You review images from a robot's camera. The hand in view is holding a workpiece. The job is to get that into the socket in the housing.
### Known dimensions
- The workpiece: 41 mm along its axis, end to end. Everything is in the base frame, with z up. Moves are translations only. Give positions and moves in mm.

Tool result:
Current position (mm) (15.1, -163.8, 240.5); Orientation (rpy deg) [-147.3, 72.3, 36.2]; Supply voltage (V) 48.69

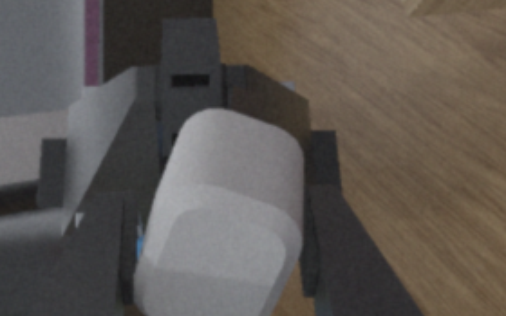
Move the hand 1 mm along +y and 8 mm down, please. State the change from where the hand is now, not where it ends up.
(0.0, 1.0, -8.0)
